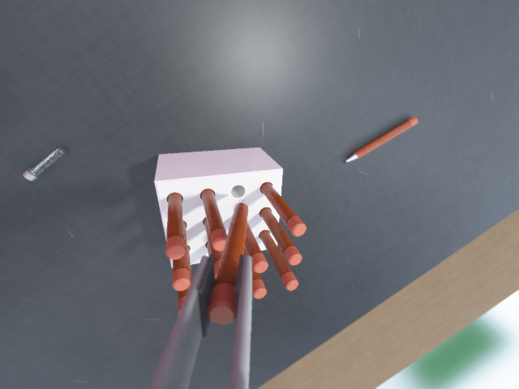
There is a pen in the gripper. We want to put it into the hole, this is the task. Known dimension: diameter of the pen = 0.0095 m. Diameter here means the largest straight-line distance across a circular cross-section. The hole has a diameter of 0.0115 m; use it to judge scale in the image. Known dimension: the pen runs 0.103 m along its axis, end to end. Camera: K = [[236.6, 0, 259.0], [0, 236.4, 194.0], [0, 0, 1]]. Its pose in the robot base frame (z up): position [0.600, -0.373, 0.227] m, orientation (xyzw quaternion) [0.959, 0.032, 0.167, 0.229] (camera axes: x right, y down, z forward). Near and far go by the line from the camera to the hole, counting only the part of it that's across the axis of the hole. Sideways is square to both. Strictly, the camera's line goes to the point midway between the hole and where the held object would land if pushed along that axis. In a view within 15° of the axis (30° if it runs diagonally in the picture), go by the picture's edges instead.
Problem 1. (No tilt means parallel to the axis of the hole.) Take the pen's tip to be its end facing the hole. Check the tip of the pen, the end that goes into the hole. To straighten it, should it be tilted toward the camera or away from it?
Toward the camera
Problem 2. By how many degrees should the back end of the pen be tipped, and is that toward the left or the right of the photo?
13°, toward the right.
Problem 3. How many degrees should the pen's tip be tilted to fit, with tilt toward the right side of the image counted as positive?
-13°
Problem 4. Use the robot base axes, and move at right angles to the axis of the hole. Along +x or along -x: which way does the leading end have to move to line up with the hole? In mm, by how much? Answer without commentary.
0.8 mm +x
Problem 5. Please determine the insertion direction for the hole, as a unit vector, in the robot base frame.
[0.00, 0.00, -1.00]
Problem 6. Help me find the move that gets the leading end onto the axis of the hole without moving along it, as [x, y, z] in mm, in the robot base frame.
[0.8, -1.8, 0.0]
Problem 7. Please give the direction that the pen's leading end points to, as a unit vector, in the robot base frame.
[0.32, -0.11, -0.94]
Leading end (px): (243, 200)
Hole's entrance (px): (238, 191)
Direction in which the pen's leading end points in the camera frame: [0.00, -0.33, 0.94]
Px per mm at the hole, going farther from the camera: 1.1
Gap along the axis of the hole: 18.3 mm
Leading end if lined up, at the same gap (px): (243, 202)
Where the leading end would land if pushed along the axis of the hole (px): (237, 189)
